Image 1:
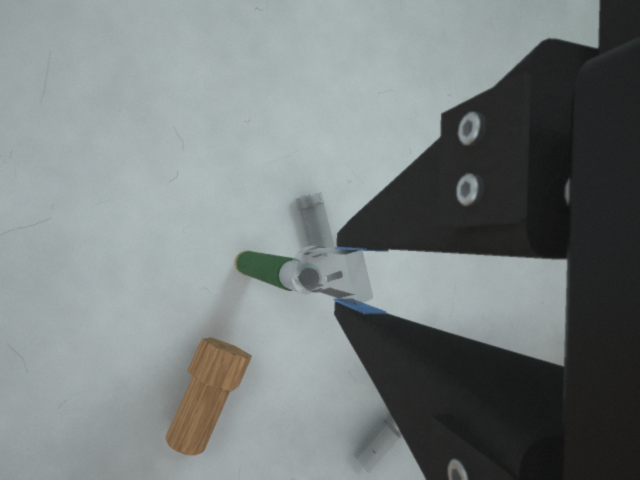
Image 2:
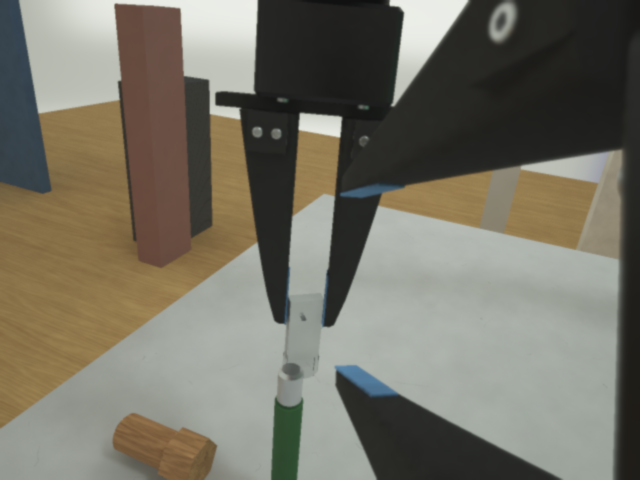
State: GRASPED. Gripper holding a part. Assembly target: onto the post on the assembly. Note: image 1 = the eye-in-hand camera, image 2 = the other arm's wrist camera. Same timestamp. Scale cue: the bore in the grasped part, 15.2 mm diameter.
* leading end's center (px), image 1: (311, 268)
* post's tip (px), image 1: (309, 279)
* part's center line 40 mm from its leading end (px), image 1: (353, 276)
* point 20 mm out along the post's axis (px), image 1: (328, 284)
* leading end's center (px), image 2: (300, 367)
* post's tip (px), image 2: (290, 369)
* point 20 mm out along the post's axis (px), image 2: (292, 339)
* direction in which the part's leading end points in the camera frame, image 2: [-0.09, 0.91, 0.40]
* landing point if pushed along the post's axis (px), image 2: (300, 369)
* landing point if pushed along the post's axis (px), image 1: (310, 267)

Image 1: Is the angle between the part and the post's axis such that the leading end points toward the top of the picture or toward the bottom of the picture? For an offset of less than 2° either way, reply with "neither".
neither

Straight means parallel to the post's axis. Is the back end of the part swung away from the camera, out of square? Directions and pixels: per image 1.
No

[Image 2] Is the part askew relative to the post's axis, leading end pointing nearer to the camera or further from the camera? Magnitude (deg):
nearer, 2°
